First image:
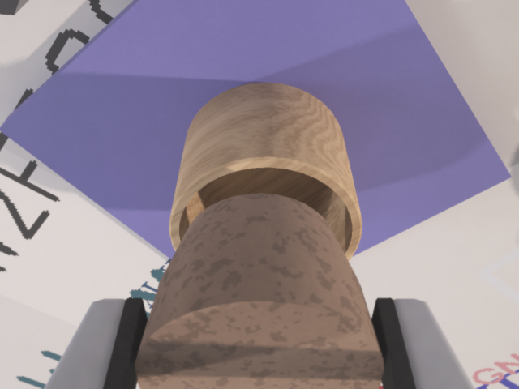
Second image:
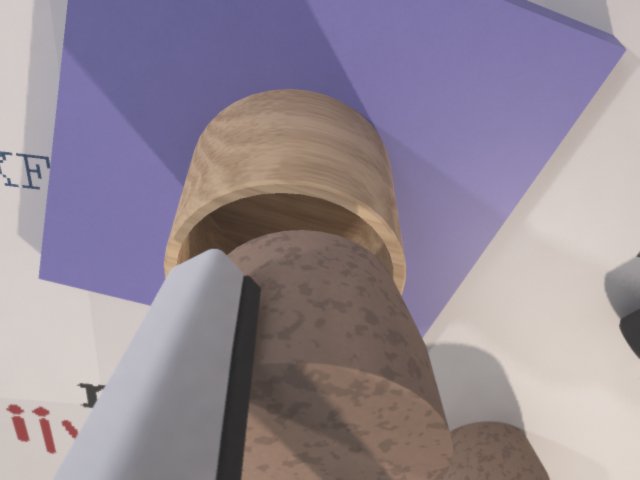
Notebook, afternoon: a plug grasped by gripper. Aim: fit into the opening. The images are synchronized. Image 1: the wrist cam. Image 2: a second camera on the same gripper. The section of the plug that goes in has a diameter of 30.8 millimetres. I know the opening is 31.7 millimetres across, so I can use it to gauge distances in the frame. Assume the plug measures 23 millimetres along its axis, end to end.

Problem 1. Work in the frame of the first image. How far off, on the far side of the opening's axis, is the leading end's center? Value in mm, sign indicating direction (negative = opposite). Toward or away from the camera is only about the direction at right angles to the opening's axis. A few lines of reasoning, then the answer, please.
The first image: leading end at (259, 251), opening at (265, 236)
The second image: leading end at (302, 303), opening at (285, 280)
Let g be the gap along the axis, d the offset away from the first image's camera, and s the offset to the right in the first image
s ≈ -1.1 mm
In the first image it looks 2.5 mm out along the axis: 0.7 g + 0.71 d + 0.01 s = 2.5
In the second image it looks 2.5 mm across the axis (right is positive): -0.8 d + 0.59 s = 2.5
Solving: g = 7.6 mm, d = -3.9 mm
Answer: -3.9
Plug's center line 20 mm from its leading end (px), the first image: (259, 357)
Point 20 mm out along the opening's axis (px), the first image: (266, 328)
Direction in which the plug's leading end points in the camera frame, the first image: [0.00, -0.64, 0.77]
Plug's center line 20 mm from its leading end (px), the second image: (298, 434)
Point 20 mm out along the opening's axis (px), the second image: (278, 394)
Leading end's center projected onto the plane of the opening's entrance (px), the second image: (303, 265)
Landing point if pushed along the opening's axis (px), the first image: (259, 221)
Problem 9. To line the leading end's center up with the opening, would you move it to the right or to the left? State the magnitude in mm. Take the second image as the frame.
Left, 2.5 mm
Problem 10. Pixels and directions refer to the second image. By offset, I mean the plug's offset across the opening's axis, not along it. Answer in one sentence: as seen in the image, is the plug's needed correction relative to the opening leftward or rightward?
Its needed correction is leftward.
